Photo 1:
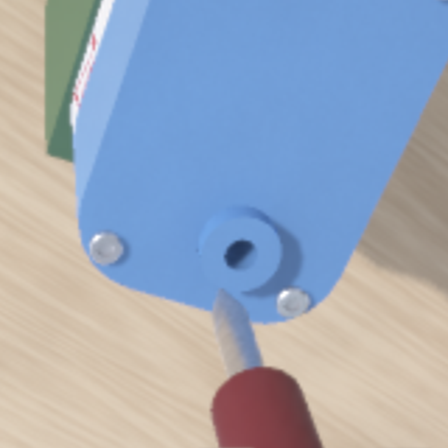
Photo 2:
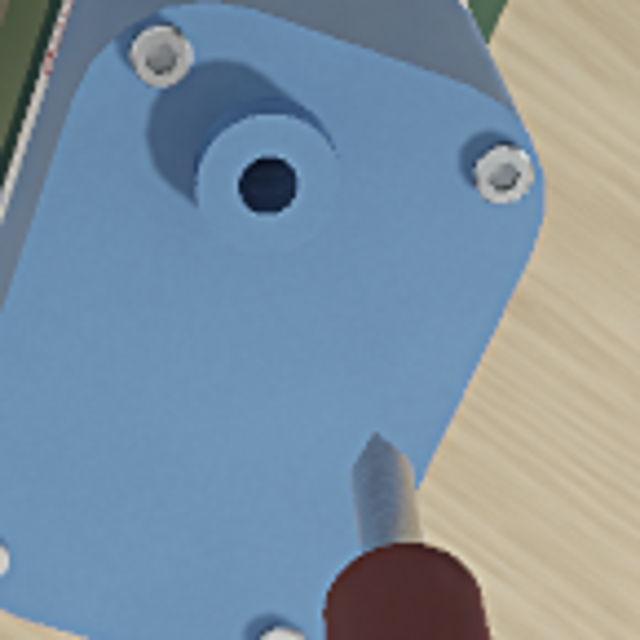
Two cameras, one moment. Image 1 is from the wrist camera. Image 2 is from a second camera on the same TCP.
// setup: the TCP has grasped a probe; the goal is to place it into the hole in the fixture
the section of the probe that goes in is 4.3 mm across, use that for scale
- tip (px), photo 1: (220, 290)
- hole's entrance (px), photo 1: (241, 255)
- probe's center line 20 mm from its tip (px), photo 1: (248, 378)
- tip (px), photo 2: (375, 436)
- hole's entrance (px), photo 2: (268, 185)
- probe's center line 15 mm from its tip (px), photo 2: (390, 532)
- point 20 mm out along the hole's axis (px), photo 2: (283, 282)
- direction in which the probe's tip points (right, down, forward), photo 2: [0.06, -0.57, 0.82]
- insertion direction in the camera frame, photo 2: [0.03, -0.59, 0.81]
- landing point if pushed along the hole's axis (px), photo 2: (342, 287)
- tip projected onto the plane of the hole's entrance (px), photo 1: (197, 199)
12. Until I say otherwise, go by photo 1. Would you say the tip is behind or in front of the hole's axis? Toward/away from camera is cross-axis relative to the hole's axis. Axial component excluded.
in front
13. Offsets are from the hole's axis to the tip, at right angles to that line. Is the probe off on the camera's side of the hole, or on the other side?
the camera's side
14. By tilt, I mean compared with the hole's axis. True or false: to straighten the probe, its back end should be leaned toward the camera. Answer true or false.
true
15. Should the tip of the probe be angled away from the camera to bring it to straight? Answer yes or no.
yes
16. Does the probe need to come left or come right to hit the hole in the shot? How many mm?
Right, 3.7 mm
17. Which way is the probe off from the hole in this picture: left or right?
left
